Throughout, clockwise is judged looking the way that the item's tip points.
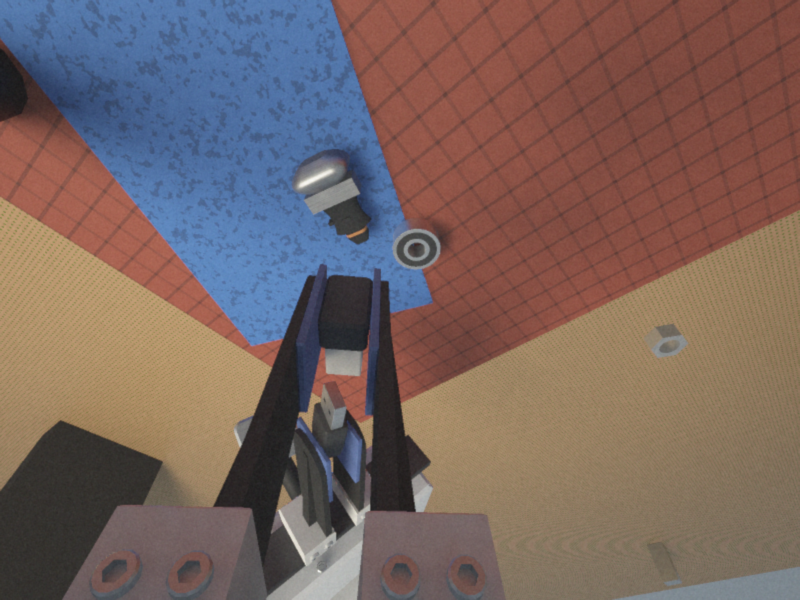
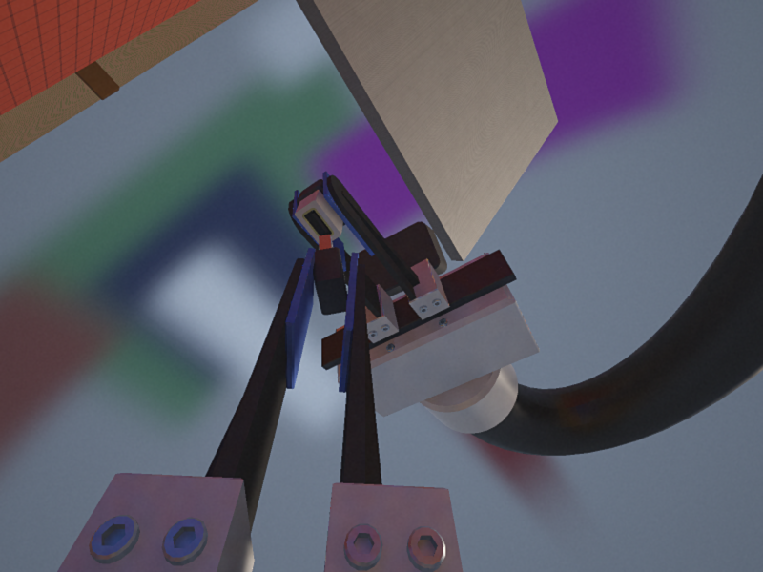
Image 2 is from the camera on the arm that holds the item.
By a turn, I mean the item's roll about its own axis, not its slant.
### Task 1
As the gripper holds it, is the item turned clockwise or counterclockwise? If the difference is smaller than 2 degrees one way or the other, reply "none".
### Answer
counterclockwise
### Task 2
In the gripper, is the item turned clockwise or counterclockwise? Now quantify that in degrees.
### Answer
counterclockwise, 13 degrees
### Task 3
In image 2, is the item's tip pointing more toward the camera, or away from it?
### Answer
away
